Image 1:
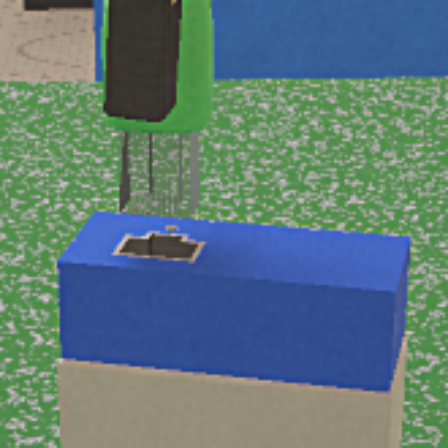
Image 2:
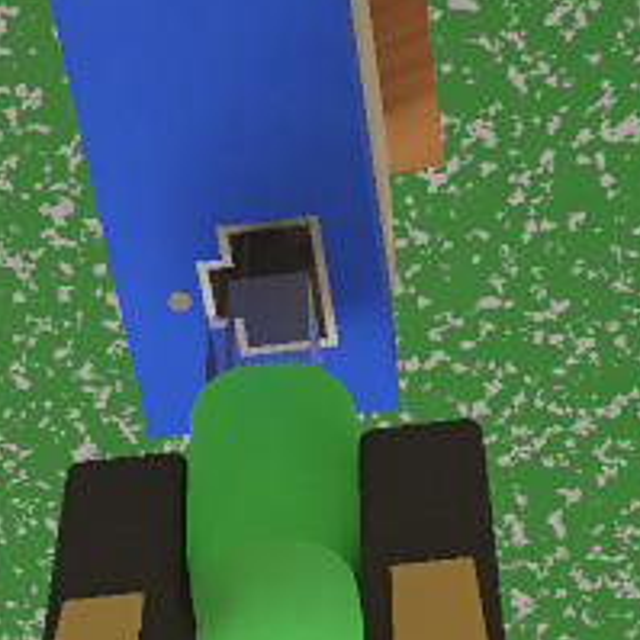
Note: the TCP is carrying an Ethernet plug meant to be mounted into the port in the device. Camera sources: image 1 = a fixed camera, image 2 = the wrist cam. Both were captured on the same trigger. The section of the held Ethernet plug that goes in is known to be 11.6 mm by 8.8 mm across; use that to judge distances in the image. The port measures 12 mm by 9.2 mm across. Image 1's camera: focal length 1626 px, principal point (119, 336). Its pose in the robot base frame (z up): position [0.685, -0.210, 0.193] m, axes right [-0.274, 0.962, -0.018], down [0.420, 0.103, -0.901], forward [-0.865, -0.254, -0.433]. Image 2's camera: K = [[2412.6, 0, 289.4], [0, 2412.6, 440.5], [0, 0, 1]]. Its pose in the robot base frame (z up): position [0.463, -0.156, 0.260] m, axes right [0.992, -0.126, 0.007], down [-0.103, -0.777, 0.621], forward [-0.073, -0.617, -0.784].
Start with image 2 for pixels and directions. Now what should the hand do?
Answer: It's lined up and straight, so guide it straight in.
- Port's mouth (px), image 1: (159, 248)
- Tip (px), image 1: (159, 210)
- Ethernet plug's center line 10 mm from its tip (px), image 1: (159, 151)
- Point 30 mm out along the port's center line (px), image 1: (157, 69)
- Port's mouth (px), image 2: (278, 286)
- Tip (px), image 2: (278, 331)
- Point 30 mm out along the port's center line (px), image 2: (279, 513)
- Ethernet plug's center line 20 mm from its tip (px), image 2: (278, 484)
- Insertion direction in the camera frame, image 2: [-0.01, -0.62, 0.78]
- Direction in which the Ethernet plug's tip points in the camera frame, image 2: [-0.01, -0.62, 0.78]
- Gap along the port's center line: 7 mm
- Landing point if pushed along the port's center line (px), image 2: (277, 285)
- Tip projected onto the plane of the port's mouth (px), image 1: (160, 248)
